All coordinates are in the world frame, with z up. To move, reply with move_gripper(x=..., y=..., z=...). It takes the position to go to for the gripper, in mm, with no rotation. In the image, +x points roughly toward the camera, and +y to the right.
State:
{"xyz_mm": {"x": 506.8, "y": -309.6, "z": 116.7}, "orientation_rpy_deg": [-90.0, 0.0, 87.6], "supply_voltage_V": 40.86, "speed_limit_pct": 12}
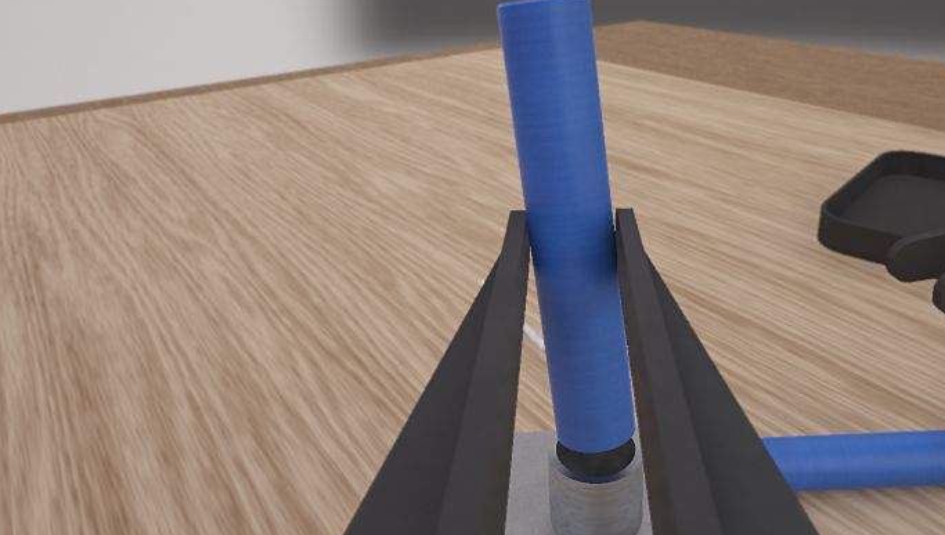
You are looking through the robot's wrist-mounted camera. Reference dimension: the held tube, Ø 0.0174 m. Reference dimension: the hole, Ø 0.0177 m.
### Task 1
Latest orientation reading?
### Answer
[-90.0, 0.0, 87.6]
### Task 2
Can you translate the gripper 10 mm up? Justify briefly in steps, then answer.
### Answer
Now at {"x": 506.8, "y": -309.6, "z": 116.7}
Move by {"x": 0.0, "y": 0.0, "z": 10.0}
x: 506.8 + 0.0 = 506.8
y: -309.6 + 0.0 = -309.6
z: 116.7 + 10.0 = 126.7
Answer: move_gripper(x=506.8, y=-309.6, z=126.7)
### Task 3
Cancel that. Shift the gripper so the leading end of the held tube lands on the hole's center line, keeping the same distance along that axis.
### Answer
move_gripper(x=506.8, y=-309.7, z=116.7)
